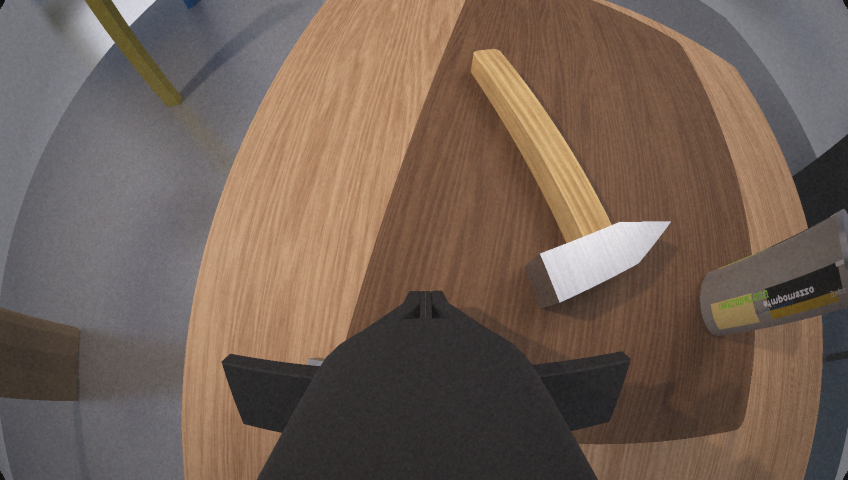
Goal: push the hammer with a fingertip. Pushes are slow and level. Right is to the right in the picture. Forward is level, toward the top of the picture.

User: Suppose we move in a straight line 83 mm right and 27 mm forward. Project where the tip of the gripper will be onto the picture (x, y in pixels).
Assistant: (570, 250)

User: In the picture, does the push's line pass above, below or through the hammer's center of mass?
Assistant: Through it

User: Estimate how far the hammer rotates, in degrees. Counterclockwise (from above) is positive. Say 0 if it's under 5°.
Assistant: 0
